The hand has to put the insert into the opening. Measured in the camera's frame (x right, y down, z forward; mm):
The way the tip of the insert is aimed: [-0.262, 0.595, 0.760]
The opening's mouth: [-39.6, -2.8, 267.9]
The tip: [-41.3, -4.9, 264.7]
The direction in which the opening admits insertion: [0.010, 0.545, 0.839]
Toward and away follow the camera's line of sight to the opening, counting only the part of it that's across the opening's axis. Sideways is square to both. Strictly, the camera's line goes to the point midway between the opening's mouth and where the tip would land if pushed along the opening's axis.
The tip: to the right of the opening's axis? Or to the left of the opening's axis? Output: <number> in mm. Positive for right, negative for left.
-1.6
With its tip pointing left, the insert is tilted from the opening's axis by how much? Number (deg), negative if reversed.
16
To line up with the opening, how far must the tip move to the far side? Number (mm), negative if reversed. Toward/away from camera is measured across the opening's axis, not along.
-0.5
